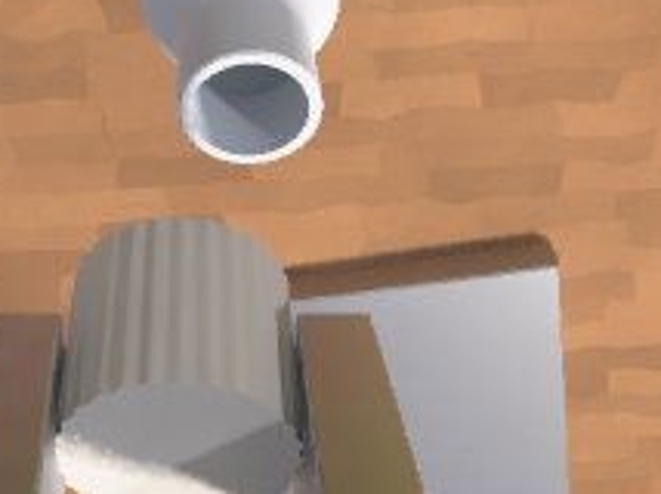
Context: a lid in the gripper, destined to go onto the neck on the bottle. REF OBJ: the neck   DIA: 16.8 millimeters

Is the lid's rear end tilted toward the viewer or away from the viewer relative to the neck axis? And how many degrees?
Away, 2°

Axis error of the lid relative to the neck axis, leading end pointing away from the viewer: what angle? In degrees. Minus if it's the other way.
-2

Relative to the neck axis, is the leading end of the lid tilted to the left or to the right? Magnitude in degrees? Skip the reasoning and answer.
Right, 1°

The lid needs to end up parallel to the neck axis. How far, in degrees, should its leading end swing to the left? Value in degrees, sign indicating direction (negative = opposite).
1

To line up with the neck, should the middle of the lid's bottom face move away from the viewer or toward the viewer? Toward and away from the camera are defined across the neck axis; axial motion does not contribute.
Toward

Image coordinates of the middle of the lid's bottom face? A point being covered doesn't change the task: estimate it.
(181, 291)

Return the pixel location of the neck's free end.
(250, 110)

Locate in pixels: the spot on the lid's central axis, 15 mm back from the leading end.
(178, 428)

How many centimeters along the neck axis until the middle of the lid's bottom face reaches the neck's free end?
1.43 cm

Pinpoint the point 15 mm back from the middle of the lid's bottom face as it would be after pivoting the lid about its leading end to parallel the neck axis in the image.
(180, 424)

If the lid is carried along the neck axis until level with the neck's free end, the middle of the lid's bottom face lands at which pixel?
(181, 191)
